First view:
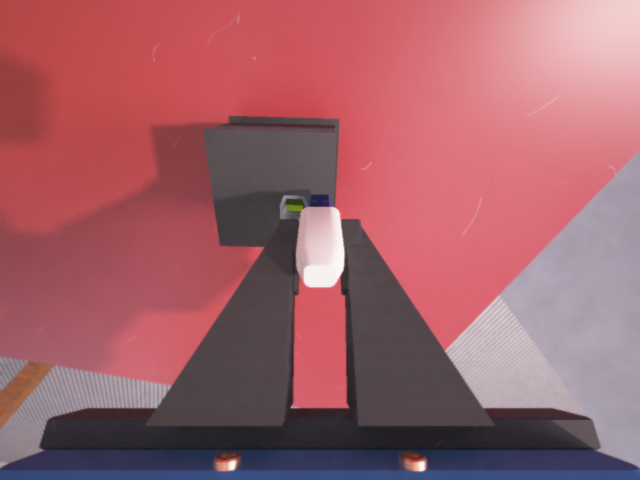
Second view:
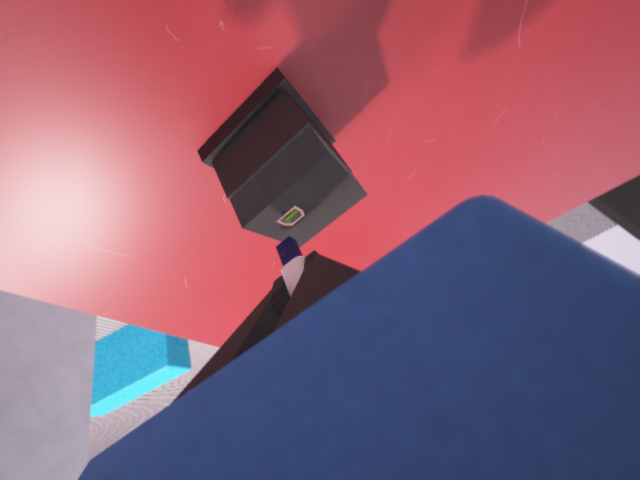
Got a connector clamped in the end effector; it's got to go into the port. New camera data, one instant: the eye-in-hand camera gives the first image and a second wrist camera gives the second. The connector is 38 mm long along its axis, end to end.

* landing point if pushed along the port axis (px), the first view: [320, 198]
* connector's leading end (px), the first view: [320, 203]

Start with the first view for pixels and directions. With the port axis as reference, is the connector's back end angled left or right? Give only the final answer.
right

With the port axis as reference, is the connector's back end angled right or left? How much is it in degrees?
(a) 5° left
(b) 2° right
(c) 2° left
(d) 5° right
b
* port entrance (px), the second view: [292, 217]
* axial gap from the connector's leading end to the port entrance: 6.3 mm

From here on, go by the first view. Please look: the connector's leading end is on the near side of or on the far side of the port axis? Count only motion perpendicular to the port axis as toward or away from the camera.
near side
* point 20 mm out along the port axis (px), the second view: [312, 254]
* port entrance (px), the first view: [294, 208]

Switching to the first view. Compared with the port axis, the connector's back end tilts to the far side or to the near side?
far side
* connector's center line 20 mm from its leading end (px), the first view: [320, 235]
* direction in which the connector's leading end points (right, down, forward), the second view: [-0.37, -0.75, 0.55]
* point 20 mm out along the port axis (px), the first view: [288, 229]
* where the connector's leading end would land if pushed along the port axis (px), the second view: [281, 232]
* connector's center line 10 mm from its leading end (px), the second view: [294, 261]
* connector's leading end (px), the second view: [287, 243]
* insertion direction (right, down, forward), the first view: [0.00, -0.43, 0.90]

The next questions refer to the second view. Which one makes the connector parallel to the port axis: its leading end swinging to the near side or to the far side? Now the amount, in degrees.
near side, 8°

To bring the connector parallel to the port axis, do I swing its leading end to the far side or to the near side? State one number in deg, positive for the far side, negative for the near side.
-8
